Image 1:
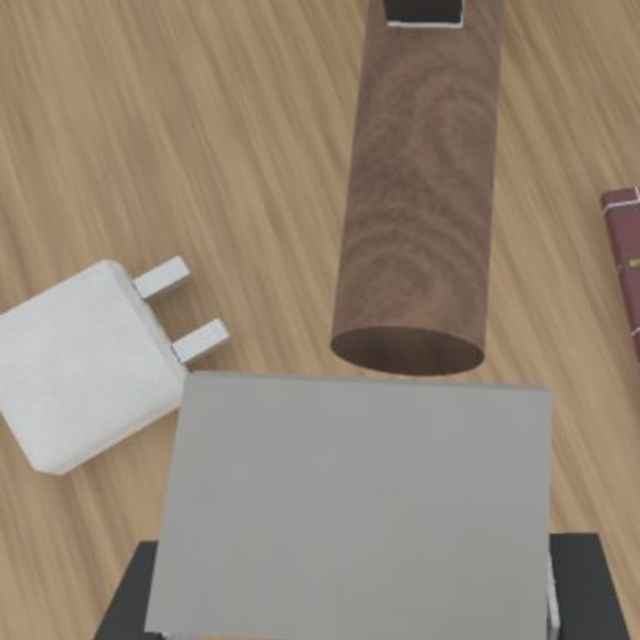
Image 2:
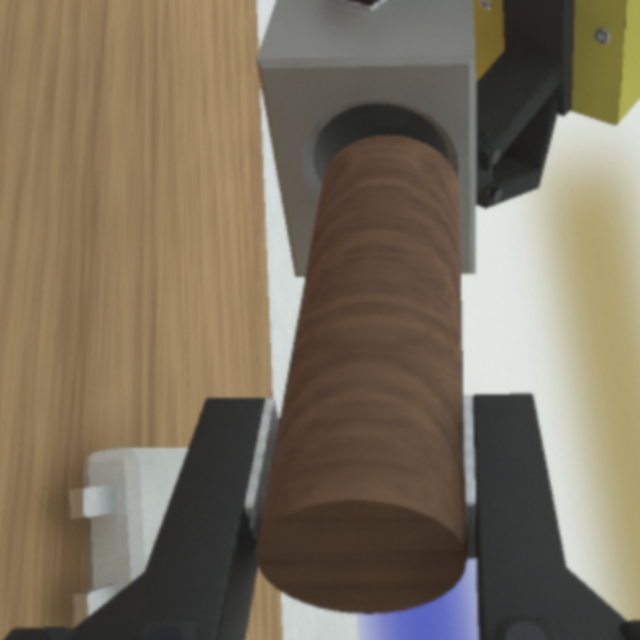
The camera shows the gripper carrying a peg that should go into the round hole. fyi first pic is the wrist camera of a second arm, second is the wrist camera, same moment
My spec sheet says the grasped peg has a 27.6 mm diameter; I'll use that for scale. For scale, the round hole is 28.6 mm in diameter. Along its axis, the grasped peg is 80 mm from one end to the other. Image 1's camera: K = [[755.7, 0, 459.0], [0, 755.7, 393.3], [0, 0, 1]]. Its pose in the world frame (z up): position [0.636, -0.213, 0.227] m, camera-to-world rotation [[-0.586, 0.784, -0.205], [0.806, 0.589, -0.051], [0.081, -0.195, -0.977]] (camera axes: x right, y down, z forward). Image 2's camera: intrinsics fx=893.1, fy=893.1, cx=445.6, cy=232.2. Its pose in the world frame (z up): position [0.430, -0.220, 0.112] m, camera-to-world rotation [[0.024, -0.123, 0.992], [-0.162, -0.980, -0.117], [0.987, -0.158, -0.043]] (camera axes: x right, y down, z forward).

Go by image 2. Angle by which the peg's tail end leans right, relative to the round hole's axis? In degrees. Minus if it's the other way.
0
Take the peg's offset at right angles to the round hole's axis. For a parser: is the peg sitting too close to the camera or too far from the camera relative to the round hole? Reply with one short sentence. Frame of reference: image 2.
It is too close to the camera.
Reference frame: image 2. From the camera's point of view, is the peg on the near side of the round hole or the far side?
The near side.
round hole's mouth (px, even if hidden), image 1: [403, 408]
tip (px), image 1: [407, 353]
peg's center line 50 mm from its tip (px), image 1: [427, 112]
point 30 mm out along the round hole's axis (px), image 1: [415, 255]
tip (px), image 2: [390, 193]
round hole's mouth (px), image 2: [380, 167]
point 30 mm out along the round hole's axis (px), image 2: [371, 262]
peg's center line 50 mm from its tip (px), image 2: [375, 384]
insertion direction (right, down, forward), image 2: [0.00, -0.64, 0.77]
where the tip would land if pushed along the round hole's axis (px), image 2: [393, 165]
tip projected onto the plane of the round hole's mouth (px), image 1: [403, 404]
